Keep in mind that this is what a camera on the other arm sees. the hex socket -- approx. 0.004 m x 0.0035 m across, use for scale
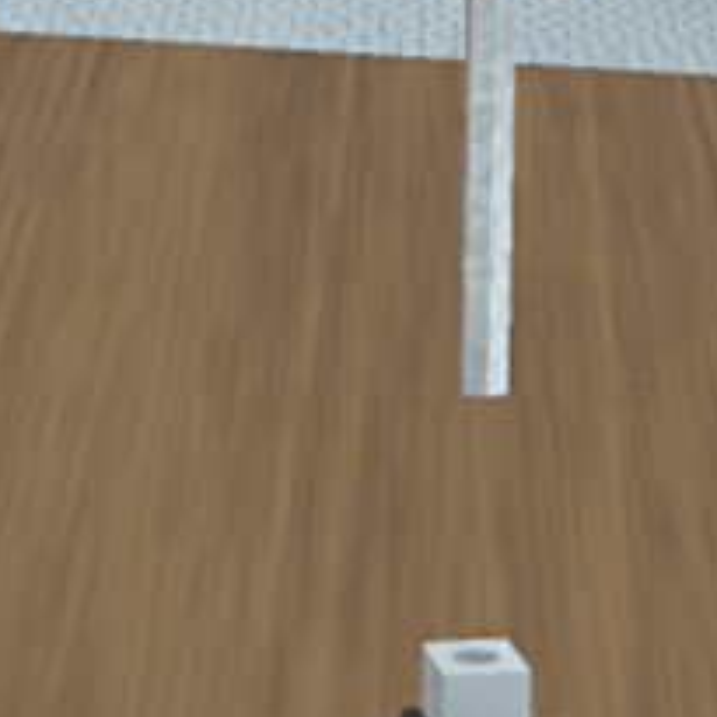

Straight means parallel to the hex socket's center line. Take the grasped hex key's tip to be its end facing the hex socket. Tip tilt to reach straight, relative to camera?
7° away from the camera.
